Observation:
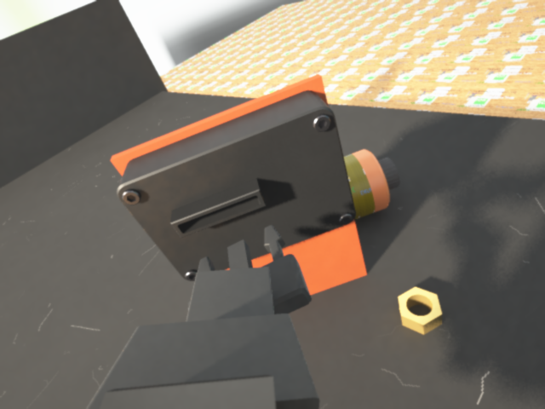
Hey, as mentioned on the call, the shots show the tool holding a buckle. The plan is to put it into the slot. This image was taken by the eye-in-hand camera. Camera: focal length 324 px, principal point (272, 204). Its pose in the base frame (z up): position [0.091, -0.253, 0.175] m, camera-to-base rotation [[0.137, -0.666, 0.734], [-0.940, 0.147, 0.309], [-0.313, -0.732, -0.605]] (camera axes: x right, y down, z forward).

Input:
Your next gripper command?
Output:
Tilt the buckle's rear end 3° further from the camera, pivoting on its leading end. Turn it 6° clockwise, as seen from its rear end. Shift the buckle 0.0058 m to the left and 0.0035 m nearer to the camera. Then slide it straight in.
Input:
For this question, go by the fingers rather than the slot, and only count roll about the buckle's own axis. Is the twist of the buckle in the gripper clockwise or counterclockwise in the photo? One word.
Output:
counterclockwise
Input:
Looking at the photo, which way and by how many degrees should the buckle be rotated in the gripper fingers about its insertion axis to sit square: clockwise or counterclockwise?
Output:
clockwise, 23°
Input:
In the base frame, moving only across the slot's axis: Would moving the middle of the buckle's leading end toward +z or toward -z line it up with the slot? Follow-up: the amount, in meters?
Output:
0.0051 m +z
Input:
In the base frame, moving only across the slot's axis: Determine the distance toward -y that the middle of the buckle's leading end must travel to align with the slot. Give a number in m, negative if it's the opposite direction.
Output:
-0.0041
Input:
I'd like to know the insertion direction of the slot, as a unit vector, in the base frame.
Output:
[0.95, 0.32, 0.00]
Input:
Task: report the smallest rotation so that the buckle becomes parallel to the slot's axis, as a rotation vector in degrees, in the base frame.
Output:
[1, -3, -2]
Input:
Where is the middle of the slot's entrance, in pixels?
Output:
(219, 214)
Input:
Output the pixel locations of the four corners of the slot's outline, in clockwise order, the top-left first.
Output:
(176, 225), (256, 194), (261, 204), (182, 234)
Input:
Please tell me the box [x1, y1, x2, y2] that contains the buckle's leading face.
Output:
[199, 224, 277, 267]
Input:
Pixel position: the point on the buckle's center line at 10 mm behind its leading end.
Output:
(241, 266)
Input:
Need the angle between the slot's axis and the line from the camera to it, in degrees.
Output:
38
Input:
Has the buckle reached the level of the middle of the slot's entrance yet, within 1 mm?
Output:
no
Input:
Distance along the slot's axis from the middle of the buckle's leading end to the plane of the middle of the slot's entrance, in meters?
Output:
0.0147 m
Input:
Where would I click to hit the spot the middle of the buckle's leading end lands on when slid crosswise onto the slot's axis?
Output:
(220, 240)
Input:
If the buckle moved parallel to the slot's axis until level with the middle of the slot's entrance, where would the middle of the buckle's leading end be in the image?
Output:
(234, 220)
